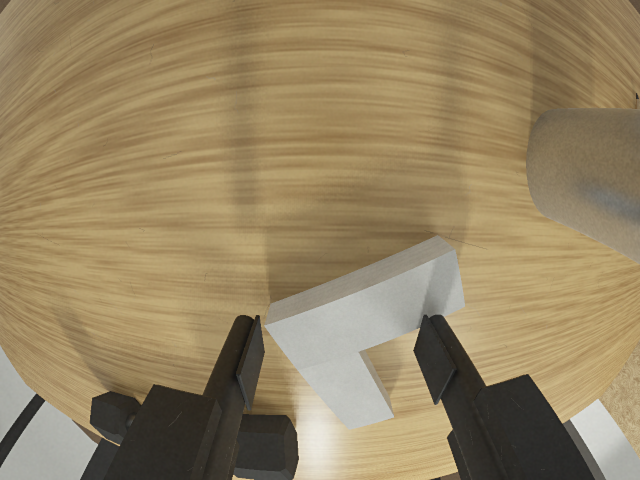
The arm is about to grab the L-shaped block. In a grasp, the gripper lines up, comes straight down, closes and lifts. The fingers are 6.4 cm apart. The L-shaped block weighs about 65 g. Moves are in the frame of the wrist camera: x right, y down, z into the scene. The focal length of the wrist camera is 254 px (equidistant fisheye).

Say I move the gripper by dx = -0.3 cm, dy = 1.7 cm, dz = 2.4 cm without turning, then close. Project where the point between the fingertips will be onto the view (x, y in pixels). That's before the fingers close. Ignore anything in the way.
(330, 350)

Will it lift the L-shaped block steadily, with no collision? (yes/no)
yes
